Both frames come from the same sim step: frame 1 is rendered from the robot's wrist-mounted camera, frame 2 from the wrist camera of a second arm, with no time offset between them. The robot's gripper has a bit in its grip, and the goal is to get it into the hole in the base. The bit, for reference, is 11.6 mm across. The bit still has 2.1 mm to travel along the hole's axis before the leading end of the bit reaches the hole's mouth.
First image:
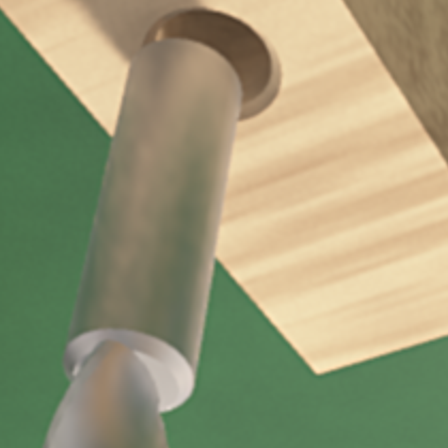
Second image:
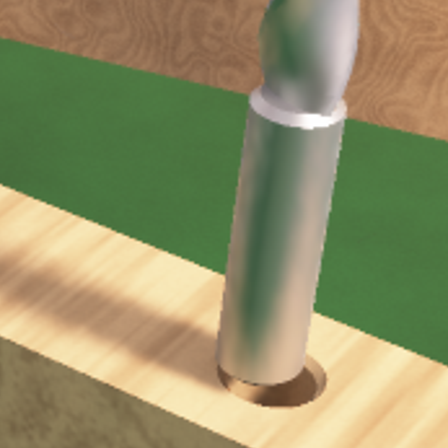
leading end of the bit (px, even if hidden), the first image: [186, 78]
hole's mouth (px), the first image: [212, 67]
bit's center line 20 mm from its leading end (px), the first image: [158, 220]
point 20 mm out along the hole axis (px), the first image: [186, 206]
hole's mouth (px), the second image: [271, 374]
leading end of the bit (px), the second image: [258, 364]
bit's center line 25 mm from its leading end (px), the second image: [282, 201]
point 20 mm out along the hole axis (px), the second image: [291, 247]
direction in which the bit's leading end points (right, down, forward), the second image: [-0.04, 0.80, 0.59]
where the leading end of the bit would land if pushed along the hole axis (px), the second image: [256, 378]
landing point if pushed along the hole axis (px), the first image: [189, 64]

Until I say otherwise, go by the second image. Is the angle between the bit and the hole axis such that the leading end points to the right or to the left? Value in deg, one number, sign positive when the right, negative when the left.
0

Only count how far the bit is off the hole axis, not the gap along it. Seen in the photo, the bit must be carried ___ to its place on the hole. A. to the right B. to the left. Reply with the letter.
A

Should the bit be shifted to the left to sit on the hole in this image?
No
